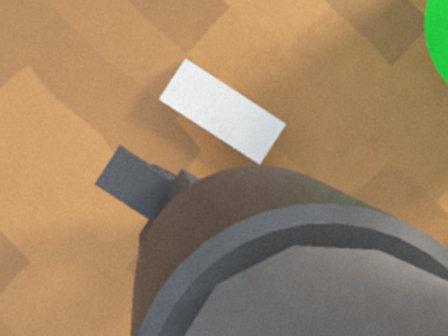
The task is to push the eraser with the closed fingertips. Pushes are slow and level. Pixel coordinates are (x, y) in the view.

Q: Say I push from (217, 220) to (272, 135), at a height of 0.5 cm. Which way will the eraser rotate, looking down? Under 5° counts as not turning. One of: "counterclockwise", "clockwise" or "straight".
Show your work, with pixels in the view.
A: In the view, it goes mostly up.
The center of mass is at (221, 111).
The push's line passes right of the center of mass.
Pushing up, right of the center of mass, turns it counterclockwise.
Answer: counterclockwise
